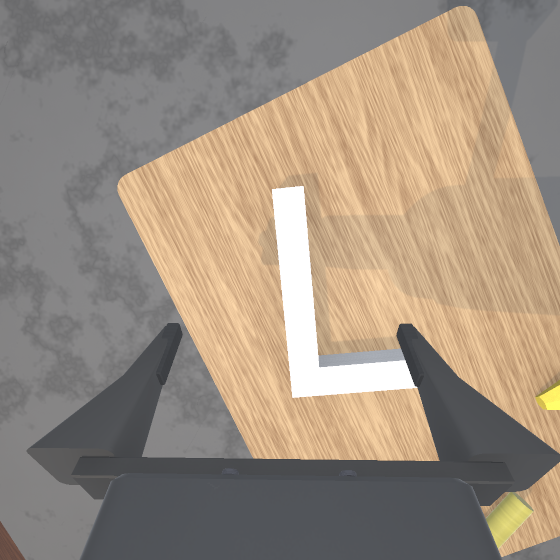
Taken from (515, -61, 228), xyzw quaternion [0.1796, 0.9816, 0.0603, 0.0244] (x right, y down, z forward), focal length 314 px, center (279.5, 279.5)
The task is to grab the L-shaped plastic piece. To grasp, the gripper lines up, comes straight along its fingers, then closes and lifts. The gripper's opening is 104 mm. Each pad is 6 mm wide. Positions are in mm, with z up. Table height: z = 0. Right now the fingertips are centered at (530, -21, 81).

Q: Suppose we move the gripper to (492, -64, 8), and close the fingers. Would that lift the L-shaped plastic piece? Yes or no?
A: Yes

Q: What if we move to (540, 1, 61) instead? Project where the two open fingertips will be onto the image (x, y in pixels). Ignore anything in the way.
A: (192, 360) and (380, 361)
